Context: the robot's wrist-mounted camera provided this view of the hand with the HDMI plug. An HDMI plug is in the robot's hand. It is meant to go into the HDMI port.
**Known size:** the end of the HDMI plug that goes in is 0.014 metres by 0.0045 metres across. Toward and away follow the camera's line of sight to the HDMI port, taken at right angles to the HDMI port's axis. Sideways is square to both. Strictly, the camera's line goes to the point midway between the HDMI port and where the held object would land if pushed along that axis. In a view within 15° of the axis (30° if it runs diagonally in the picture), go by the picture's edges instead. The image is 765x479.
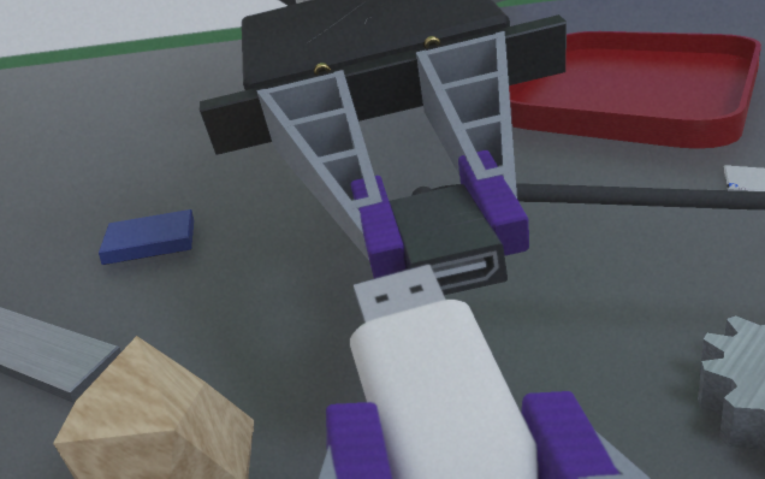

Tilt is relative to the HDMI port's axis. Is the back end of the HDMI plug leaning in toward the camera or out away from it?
away

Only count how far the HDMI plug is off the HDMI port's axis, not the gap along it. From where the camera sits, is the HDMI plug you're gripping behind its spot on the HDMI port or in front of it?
In front

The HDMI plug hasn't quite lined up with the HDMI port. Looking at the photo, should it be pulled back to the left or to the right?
It should be pulled back to the right.

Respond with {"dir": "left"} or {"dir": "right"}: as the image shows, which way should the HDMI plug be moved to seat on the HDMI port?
{"dir": "right"}

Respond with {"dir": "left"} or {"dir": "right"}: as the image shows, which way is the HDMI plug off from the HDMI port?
{"dir": "left"}

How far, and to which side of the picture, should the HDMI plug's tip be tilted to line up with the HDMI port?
2.0° to the right

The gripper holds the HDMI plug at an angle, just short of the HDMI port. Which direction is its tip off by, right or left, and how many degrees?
Left, 2.0 degrees

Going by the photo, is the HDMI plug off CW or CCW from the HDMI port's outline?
It's off 2.4° CW.
